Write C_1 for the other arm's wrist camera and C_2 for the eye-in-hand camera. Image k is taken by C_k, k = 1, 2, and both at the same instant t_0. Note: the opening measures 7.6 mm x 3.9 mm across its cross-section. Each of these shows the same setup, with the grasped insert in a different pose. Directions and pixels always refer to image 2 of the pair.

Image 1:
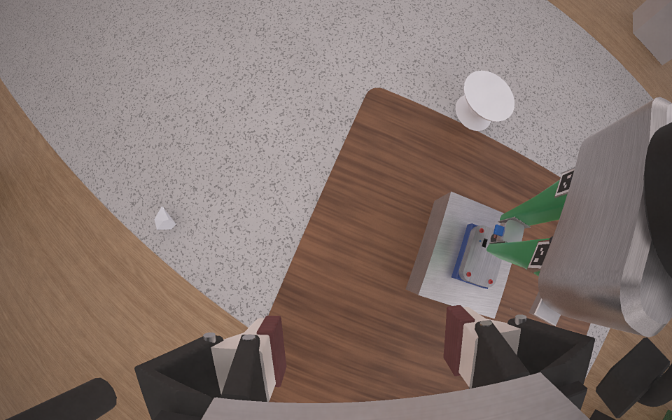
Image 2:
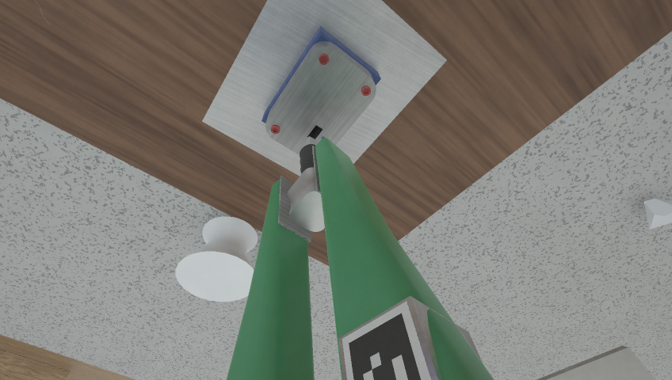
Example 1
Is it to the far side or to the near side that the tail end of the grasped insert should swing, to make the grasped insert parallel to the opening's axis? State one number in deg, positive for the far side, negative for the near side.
-4
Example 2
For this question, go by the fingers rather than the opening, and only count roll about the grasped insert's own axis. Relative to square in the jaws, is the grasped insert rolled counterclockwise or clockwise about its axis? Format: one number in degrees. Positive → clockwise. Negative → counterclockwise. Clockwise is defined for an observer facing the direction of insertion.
-10
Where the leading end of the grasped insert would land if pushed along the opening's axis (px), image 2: (308, 135)
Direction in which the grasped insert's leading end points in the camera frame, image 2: [-0.12, -0.66, 0.74]

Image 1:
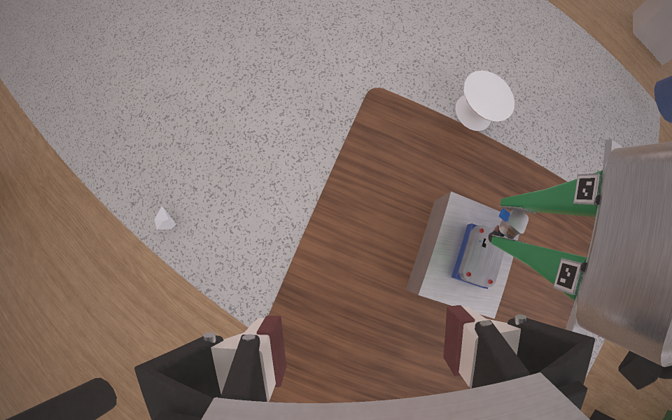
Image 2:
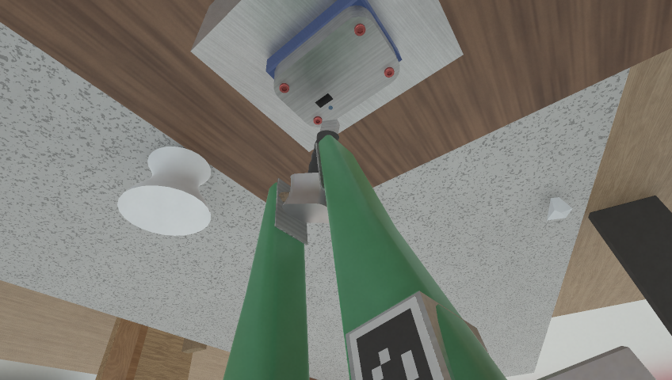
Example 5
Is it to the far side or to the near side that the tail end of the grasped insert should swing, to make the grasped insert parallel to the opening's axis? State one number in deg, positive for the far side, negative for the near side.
-9
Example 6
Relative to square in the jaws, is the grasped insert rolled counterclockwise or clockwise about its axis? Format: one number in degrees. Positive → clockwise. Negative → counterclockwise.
24
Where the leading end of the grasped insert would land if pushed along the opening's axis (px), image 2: (329, 106)
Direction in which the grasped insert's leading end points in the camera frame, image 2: [0.17, -0.85, 0.49]

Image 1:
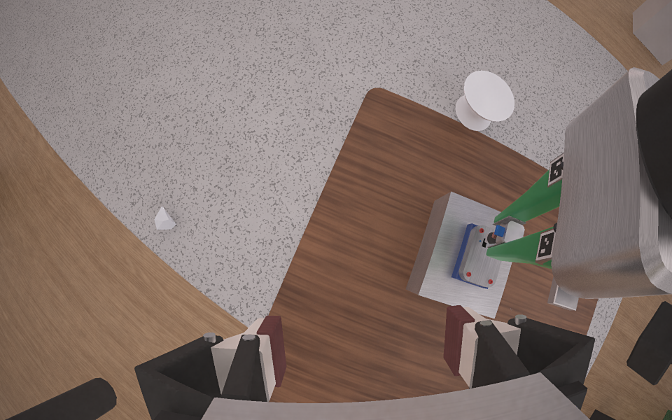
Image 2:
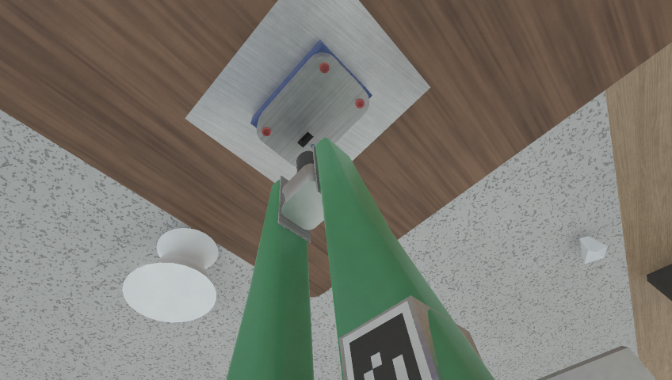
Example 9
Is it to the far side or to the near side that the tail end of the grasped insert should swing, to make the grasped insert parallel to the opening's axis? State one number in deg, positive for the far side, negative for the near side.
0
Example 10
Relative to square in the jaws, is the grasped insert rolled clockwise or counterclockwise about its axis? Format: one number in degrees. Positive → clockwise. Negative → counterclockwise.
-1
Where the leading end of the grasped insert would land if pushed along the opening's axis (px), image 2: (305, 146)
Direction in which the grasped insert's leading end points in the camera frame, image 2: [-0.12, -0.52, 0.84]
